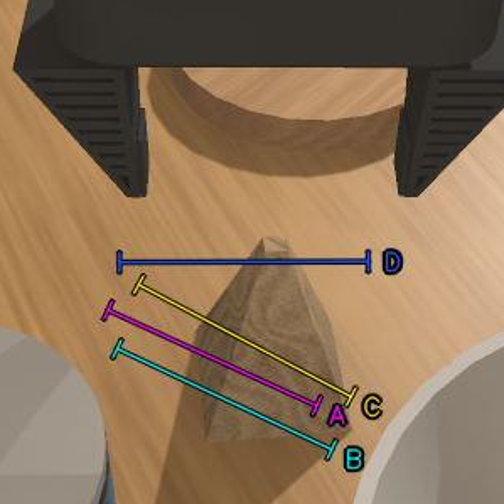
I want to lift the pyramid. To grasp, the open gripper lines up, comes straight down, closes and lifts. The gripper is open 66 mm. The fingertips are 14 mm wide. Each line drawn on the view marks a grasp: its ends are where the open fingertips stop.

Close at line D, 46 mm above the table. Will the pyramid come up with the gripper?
Yes.
